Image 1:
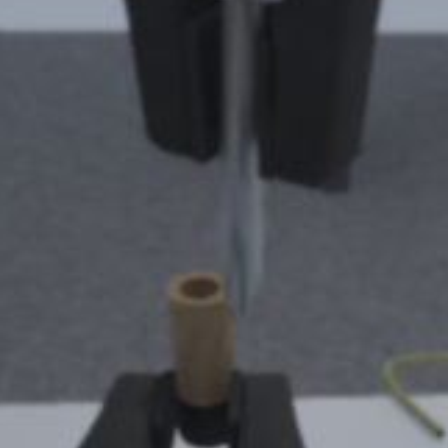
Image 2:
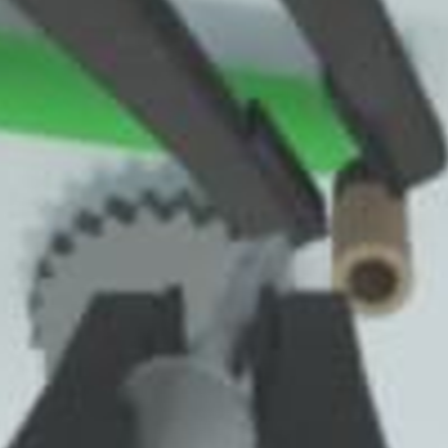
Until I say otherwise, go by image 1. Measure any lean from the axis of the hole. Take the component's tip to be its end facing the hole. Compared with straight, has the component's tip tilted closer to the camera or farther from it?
Farther from the camera.

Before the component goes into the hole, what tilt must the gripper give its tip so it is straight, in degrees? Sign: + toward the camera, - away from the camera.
+9°

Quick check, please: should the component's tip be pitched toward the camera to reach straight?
Yes

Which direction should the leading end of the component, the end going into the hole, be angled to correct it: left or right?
right

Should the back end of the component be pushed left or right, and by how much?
Left, 3°

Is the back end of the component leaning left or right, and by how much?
Right, 3°

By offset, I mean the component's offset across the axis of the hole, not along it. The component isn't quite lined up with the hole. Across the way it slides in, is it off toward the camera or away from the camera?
toward

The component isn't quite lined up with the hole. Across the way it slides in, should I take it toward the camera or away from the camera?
away

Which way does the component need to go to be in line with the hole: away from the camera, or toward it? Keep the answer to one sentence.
It needs to go away from the camera.

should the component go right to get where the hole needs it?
no

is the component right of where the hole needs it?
yes
